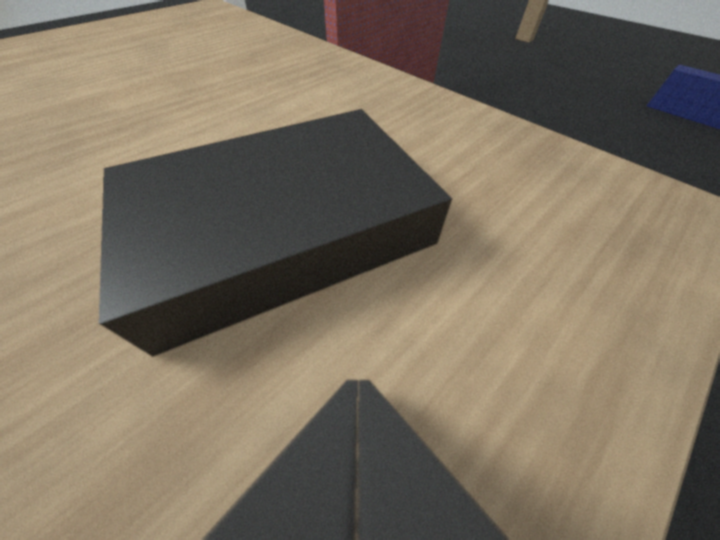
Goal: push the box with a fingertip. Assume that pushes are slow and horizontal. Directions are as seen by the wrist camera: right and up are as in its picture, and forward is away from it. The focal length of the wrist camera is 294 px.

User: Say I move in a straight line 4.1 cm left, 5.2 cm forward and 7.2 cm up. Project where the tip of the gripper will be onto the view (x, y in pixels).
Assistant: [283, 221]

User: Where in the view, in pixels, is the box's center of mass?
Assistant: [278, 207]

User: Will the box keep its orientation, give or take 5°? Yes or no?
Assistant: Yes

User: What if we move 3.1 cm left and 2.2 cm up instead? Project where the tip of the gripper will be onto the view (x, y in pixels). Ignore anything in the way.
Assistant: [273, 333]

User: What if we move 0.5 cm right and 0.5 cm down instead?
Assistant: [370, 409]
